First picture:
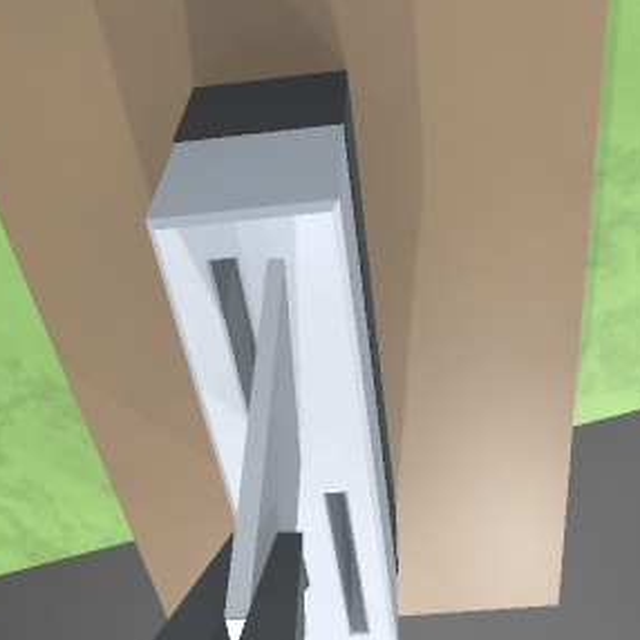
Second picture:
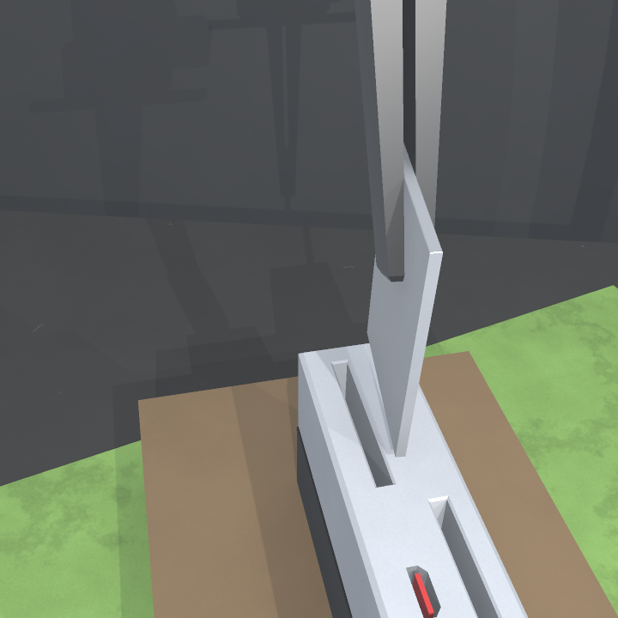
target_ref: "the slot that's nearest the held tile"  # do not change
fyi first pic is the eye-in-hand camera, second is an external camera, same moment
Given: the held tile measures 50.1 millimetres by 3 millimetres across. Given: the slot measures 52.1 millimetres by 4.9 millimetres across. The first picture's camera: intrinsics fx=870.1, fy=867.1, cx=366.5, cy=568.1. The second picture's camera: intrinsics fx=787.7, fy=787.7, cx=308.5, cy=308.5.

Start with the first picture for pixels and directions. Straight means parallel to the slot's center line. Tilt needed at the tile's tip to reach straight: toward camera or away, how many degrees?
Away, 5°
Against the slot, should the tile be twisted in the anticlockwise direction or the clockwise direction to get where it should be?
anticlockwise
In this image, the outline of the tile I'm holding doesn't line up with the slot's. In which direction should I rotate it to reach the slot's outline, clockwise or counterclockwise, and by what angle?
Counterclockwise, 6°.
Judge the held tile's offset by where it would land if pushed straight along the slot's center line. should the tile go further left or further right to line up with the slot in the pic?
further left
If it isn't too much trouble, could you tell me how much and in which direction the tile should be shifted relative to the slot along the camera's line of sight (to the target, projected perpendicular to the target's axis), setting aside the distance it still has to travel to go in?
7.1 mm away from the camera
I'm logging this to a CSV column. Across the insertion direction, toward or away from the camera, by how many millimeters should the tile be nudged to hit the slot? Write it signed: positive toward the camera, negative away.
-7.1
